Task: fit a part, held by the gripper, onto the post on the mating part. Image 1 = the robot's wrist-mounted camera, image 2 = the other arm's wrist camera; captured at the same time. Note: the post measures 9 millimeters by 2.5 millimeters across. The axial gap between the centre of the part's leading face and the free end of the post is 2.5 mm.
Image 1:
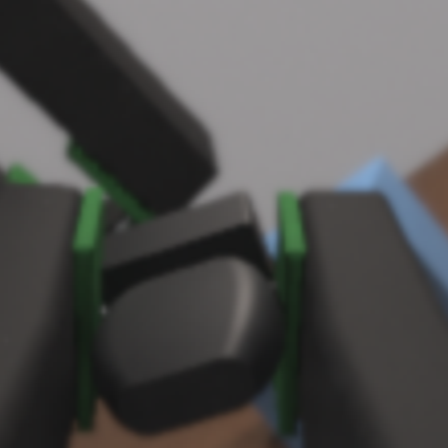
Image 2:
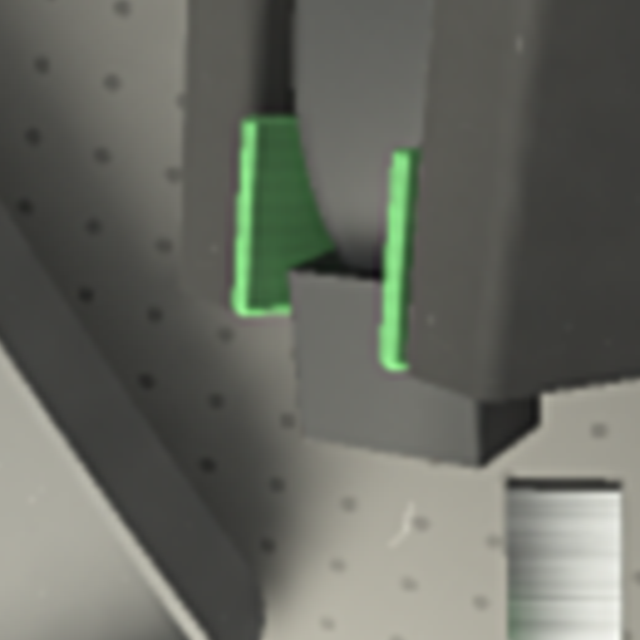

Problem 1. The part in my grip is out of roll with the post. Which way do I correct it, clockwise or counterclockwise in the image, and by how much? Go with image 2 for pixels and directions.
Counterclockwise, by 22°.
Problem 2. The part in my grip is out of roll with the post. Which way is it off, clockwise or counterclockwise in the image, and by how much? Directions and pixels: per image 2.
Clockwise, by 22°.
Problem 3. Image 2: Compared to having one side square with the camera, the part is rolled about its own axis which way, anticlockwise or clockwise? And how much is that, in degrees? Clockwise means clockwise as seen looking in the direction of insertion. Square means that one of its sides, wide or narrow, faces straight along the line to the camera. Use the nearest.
clockwise, 32°
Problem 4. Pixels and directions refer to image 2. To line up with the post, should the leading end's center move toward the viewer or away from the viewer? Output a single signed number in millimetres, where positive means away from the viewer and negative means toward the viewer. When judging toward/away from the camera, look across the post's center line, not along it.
-5
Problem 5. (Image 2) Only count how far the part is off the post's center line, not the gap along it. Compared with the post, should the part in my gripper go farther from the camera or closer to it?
It should go closer to the camera.
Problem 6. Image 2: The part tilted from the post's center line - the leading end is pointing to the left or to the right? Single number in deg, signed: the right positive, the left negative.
1
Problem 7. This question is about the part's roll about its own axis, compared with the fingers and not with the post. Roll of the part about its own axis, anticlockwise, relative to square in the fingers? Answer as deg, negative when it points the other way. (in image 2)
21
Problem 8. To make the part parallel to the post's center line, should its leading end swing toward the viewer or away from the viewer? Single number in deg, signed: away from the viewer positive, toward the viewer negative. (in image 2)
3
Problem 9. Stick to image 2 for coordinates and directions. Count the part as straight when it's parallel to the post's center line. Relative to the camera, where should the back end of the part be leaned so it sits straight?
Toward the camera
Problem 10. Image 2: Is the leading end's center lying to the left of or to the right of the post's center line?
left
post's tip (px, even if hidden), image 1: [91, 288]
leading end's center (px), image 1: [189, 254]
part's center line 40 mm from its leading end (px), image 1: [187, 384]
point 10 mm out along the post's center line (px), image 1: [80, 314]
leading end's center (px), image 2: [421, 433]
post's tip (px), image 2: [563, 484]
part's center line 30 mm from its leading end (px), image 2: [399, 62]
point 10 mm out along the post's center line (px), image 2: [561, 366]
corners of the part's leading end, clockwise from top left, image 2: [297, 439], [367, 399], [545, 426], [483, 471]
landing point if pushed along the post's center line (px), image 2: [422, 461]
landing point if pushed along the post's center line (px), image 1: [190, 248]
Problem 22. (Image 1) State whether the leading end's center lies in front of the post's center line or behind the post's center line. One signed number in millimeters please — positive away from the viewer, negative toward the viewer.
-8
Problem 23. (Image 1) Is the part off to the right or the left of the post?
It's off to the right.
